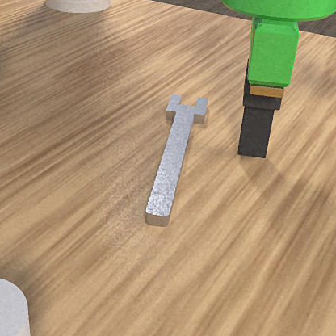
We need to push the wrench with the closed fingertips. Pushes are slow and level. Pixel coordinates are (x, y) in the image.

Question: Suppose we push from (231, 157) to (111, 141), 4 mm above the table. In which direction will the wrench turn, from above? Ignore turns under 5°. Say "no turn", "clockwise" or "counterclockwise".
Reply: clockwise
